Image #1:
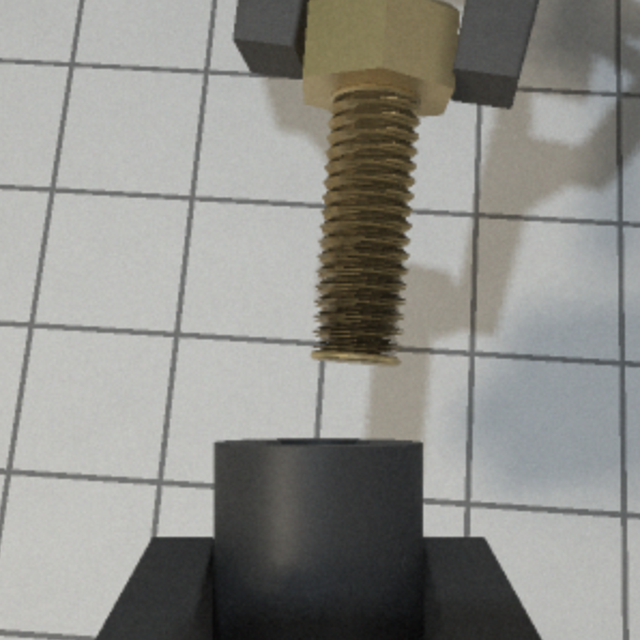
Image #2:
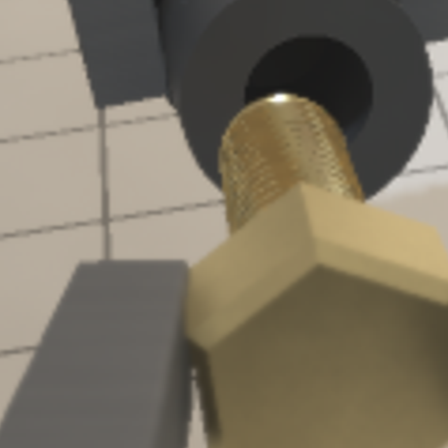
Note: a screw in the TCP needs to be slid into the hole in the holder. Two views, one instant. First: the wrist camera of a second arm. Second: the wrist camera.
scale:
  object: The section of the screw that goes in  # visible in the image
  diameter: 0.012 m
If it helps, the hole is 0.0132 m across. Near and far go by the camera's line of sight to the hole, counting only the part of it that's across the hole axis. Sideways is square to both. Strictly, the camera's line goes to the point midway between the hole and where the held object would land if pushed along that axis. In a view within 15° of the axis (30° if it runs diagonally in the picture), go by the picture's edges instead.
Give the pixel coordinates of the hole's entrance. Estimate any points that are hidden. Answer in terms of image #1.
[318, 442]

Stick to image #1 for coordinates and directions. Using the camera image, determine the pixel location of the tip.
[355, 362]

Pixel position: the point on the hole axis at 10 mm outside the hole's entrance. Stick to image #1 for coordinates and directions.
[318, 361]

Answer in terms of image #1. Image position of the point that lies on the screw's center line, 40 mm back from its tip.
[379, 52]

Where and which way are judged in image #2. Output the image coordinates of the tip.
[281, 152]

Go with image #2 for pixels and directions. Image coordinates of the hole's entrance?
[309, 98]

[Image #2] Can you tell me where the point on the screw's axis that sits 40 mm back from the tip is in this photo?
[329, 354]

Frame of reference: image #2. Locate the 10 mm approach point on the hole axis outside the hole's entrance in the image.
[328, 131]

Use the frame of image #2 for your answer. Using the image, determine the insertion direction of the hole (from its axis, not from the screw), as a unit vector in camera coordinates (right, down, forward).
[-0.22, -0.23, 0.95]

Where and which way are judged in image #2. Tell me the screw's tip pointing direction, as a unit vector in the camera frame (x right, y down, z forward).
[-0.14, -0.23, 0.96]

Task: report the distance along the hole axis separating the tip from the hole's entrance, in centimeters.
0.99 cm

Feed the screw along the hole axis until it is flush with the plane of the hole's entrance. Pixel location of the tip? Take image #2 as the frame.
[265, 117]

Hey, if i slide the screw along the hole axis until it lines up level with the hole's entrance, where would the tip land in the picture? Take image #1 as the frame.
[355, 441]

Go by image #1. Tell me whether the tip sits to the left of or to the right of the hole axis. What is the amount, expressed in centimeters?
right, 0.46 cm

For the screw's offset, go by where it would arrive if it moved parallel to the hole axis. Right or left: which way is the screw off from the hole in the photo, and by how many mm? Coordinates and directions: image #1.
Right, 4.6 mm

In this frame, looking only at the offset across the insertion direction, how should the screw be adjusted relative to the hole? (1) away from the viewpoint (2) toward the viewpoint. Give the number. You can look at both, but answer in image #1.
2

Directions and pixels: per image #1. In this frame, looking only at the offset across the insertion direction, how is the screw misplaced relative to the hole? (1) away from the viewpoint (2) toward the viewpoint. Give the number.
1
